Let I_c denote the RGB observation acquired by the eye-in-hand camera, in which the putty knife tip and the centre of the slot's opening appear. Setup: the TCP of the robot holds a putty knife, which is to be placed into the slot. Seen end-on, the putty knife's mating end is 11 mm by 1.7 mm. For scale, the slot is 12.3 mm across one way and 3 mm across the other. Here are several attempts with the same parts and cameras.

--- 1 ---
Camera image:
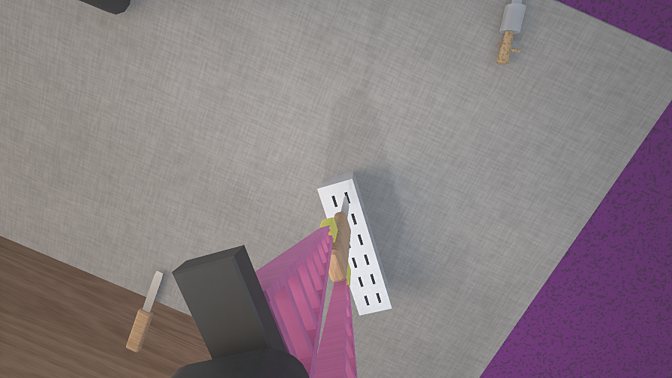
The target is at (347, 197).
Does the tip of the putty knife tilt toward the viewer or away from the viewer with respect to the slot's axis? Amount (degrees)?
0°
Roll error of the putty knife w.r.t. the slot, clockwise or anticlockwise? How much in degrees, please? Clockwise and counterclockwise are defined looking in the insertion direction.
0°
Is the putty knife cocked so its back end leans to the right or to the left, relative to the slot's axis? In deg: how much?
0°
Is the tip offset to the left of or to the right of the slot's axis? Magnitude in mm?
0.0 mm
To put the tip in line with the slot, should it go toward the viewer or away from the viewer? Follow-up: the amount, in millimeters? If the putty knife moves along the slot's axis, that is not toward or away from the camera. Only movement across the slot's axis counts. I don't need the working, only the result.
0.0 mm
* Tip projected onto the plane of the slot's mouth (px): (347, 197)

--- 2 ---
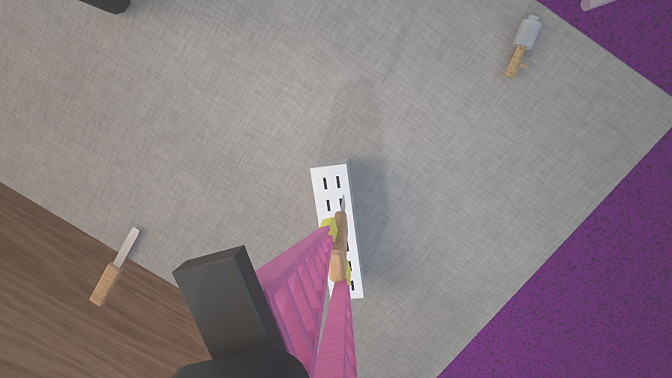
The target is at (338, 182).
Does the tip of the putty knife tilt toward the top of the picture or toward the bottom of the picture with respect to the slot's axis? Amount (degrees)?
0°
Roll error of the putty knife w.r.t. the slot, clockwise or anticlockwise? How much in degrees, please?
2° clockwise
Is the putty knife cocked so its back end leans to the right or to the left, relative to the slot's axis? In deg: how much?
1° right
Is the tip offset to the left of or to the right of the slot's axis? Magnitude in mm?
6.9 mm right
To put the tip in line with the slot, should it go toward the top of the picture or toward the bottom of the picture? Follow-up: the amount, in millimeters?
14.3 mm up
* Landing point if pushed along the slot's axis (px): (344, 195)

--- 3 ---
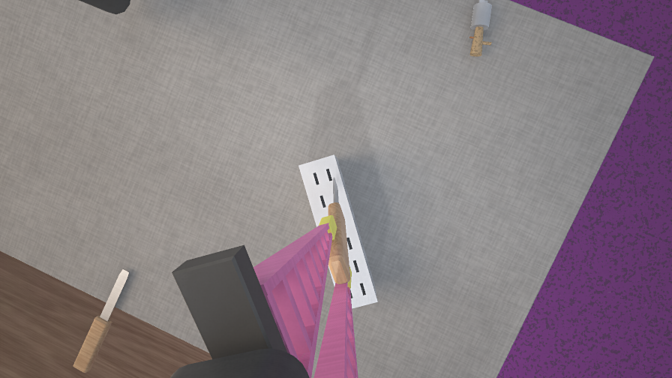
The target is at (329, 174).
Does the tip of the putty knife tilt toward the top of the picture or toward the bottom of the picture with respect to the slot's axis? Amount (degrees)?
21° up
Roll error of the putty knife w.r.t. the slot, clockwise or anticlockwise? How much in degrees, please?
0°
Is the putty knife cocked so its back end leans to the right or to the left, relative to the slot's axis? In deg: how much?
5° right
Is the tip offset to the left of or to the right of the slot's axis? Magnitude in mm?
6.4 mm right
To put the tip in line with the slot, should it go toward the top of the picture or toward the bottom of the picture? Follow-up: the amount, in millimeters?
6.3 mm up
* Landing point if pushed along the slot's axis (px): (335, 181)

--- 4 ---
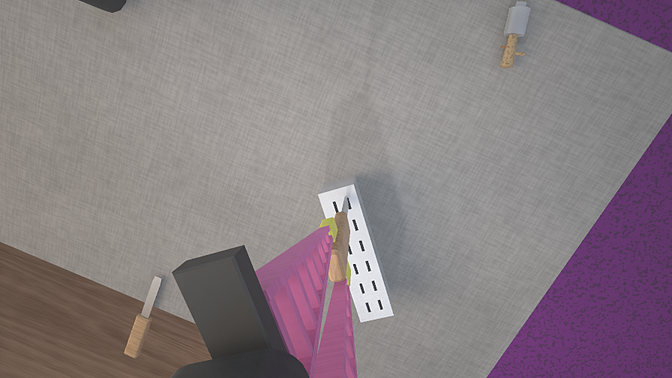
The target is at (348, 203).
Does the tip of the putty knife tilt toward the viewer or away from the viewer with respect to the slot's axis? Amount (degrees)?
0°
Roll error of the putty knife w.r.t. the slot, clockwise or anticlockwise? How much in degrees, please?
5° clockwise
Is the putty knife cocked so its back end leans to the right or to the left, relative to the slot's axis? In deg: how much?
0°
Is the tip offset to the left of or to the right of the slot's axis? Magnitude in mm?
2.2 mm left
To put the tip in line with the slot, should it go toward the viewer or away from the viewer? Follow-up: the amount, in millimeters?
4.0 mm away
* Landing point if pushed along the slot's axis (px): (347, 199)

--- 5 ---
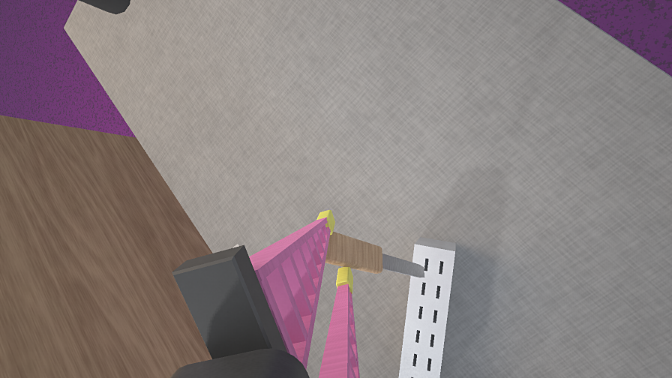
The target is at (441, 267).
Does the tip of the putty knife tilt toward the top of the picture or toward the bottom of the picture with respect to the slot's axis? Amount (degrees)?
18° down
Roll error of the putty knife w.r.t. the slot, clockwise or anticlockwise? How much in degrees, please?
18° anticlockwise
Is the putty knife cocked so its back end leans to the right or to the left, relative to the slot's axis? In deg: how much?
22° left
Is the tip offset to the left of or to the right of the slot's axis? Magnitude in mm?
13.0 mm left
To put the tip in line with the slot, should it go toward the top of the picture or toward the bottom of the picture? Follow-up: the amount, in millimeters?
1.1 mm down
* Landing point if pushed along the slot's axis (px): (426, 265)

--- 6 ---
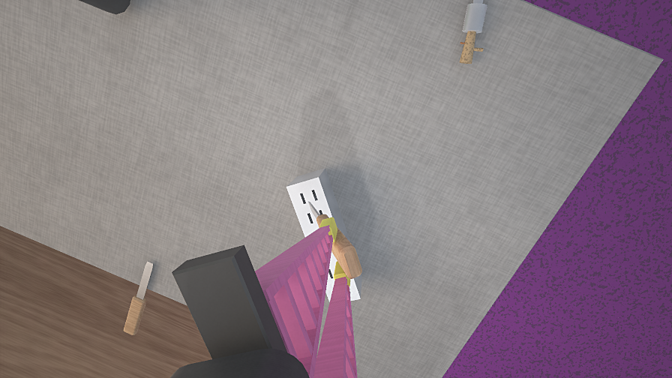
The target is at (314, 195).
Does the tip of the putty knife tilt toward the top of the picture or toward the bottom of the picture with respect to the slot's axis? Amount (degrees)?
5° down
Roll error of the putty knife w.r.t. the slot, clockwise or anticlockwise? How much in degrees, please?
0°
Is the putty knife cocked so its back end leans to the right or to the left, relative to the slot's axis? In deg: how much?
21° right
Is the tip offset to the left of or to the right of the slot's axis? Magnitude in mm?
0.2 mm left
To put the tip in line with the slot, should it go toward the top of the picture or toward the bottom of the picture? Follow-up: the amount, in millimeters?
2.7 mm up
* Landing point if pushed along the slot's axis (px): (314, 197)

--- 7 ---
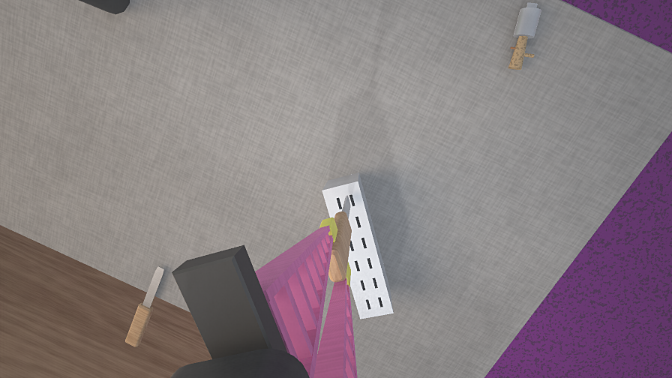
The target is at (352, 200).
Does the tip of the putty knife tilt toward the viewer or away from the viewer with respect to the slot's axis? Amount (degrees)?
0°
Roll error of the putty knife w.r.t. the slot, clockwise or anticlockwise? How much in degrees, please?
2° anticlockwise
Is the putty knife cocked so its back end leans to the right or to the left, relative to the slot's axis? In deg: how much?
0°
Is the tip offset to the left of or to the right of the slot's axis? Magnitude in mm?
3.8 mm left
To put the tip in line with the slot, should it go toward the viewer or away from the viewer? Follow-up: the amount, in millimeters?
1.4 mm away
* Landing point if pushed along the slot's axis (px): (348, 198)

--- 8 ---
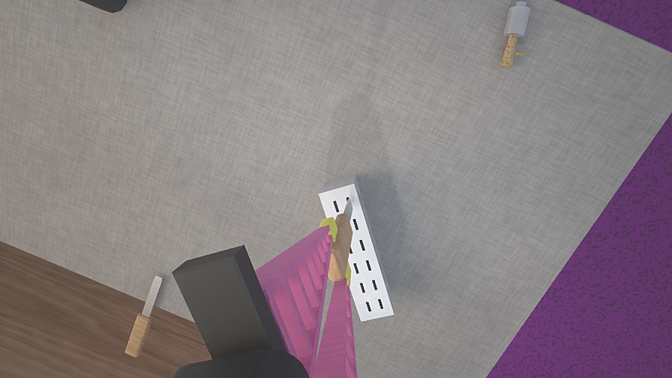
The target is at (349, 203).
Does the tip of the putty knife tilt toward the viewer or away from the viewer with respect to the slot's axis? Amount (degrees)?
1° away
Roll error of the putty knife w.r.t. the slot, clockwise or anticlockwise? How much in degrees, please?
0°
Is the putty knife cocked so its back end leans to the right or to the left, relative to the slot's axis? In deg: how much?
2° left
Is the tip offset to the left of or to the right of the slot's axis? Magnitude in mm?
1.8 mm right
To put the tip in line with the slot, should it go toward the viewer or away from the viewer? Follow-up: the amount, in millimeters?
1.1 mm away
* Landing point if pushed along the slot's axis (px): (350, 202)
